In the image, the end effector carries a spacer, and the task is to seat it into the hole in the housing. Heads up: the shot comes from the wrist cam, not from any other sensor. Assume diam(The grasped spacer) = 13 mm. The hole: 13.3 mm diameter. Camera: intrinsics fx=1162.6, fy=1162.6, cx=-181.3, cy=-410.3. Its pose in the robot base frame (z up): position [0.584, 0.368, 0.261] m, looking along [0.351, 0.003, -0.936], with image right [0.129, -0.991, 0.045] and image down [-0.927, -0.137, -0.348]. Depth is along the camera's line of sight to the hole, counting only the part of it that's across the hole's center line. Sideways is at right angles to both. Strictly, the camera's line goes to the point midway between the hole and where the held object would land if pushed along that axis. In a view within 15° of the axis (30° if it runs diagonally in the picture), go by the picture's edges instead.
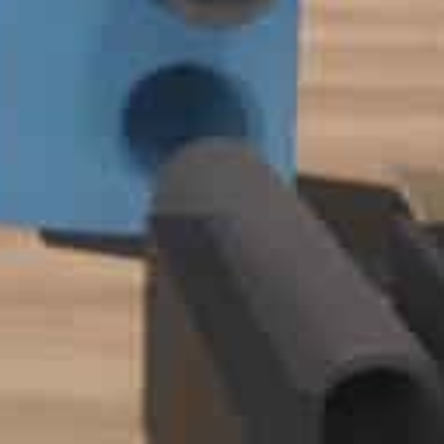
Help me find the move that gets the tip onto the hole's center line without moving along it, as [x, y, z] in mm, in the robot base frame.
[2.2, 0.2, 0.8]

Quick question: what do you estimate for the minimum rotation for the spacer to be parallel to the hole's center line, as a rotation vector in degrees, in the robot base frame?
[-6, 3, -2]

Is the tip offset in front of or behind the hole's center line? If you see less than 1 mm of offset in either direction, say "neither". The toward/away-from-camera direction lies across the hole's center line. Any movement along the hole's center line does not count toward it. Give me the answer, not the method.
behind

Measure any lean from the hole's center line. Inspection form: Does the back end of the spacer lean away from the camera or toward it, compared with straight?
The back end leans 6° away from the camera.

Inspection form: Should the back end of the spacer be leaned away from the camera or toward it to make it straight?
The back end should be leaned 6° toward the camera.

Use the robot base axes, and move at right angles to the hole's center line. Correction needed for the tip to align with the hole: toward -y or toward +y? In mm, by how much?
0.2 mm +y

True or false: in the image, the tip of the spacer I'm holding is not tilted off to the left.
False

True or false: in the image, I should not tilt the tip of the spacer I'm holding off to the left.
True

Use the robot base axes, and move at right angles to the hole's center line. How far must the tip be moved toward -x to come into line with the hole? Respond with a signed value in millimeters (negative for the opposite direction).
-2.2
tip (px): (216, 202)
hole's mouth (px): (189, 131)
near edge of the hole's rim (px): (156, 76)
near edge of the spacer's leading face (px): (183, 147)
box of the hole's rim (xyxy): [125, 68, 253, 195]
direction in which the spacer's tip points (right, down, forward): [-0.06, -0.05, 1.00]
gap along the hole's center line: 9.7 mm
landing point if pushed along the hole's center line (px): (188, 154)
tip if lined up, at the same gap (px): (217, 177)
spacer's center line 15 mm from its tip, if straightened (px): (271, 295)
